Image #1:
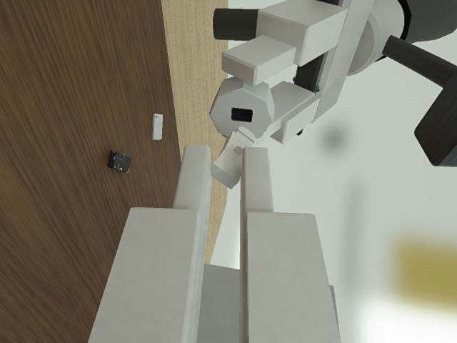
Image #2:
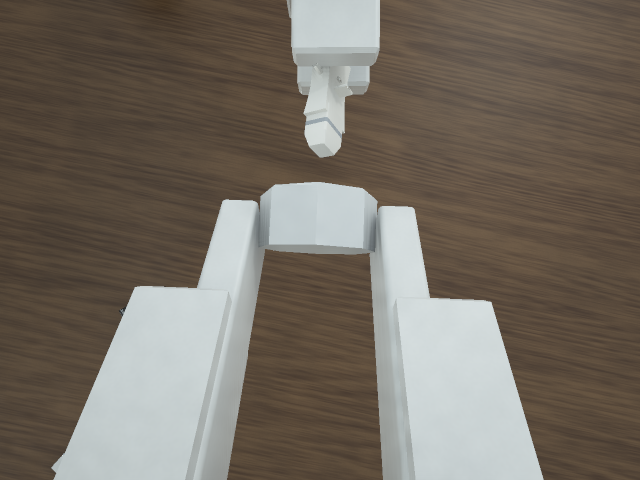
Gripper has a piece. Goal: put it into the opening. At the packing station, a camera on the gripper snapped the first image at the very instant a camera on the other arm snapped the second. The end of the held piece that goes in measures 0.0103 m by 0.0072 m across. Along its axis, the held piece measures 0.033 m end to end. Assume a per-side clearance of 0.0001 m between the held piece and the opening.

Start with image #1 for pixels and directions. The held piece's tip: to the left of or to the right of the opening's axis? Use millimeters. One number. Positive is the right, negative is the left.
4.0

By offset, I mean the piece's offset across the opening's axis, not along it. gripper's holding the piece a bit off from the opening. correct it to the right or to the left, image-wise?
to the left

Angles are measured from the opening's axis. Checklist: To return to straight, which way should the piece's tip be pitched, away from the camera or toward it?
The tip should be pitched 2.3° toward the camera.

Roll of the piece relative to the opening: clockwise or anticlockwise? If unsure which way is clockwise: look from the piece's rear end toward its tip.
Clockwise

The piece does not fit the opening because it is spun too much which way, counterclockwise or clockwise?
clockwise

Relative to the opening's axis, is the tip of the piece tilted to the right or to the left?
Right

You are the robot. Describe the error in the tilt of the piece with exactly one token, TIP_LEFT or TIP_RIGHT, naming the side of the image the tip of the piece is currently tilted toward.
TIP_RIGHT

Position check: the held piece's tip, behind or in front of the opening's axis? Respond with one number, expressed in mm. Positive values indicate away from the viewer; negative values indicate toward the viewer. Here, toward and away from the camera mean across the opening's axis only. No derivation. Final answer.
1.2

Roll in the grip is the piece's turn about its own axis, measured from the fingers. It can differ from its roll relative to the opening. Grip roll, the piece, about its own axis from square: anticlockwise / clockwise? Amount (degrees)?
Clockwise, 29.5°
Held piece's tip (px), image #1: x=245, y=133
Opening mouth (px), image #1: x=241, y=115
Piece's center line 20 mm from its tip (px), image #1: x=232, y=157
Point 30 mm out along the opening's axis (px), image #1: x=233, y=154
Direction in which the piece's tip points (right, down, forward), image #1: [0.34, -0.64, 0.68]
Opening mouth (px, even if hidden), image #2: x=325, y=195
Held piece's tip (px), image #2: x=321, y=150
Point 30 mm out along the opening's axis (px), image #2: x=329, y=98
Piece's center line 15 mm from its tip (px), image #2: x=326, y=106
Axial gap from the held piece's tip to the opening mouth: 12.3 mm
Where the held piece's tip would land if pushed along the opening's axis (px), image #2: x=320, y=192
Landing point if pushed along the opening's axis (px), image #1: x=248, y=118
